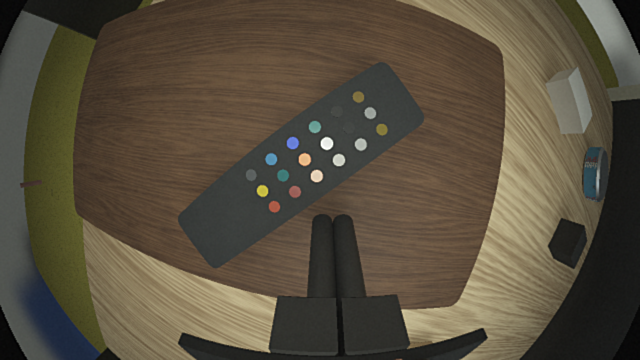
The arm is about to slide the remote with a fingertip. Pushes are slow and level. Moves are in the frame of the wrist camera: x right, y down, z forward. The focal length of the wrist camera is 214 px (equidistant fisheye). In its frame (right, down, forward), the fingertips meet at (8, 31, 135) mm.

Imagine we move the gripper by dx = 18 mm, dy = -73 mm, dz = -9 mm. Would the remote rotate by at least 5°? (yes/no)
yes

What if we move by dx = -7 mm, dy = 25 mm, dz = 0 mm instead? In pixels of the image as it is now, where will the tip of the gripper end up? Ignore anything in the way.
(321, 263)

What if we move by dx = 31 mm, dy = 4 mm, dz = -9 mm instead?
(382, 236)

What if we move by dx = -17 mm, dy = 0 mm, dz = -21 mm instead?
(303, 236)
